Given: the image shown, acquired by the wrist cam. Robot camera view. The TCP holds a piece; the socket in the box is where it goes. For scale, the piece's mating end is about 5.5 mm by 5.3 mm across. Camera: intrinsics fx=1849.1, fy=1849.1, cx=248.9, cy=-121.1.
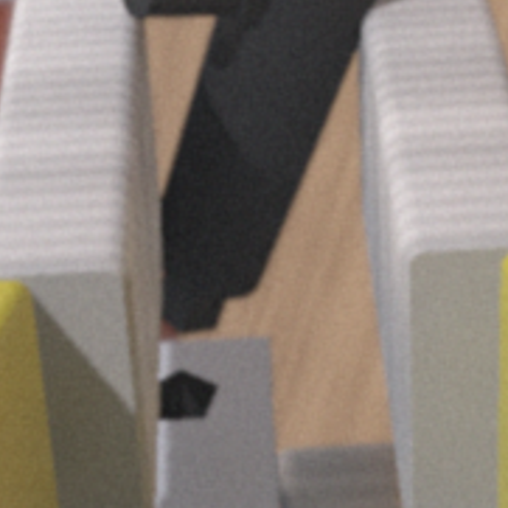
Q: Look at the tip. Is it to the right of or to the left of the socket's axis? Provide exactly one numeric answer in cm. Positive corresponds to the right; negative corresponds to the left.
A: +0.09
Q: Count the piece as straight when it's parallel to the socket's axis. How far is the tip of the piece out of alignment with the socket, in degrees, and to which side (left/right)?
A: 19.6 degrees, left
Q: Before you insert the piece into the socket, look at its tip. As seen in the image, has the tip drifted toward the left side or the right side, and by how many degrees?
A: The left side, 19.6 degrees
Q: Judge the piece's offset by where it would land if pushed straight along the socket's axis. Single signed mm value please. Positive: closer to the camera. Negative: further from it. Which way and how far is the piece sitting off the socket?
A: -2.7
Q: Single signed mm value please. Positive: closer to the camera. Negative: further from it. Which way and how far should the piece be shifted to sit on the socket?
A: 2.7
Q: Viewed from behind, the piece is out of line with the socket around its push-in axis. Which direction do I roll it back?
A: Clockwise
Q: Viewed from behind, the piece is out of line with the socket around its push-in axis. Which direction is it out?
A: Counterclockwise
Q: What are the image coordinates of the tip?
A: x=185, y=314
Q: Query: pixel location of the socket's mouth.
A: x=180, y=396
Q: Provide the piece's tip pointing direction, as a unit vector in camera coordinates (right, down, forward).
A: [-0.29, 0.87, 0.41]
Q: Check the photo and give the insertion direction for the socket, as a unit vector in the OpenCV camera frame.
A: [0.05, 0.90, 0.44]
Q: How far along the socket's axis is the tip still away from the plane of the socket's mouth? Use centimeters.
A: 0.60 cm
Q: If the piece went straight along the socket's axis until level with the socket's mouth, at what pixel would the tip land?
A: x=189, y=372
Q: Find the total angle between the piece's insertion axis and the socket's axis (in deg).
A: 19.6°
